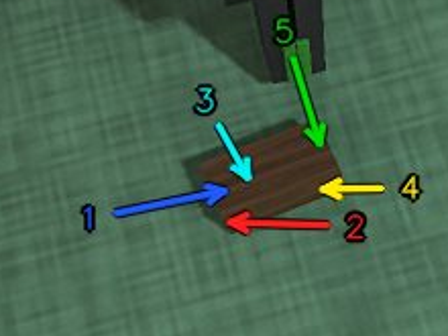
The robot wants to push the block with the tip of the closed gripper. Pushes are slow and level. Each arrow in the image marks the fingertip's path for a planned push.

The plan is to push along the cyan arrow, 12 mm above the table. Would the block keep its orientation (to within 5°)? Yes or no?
No
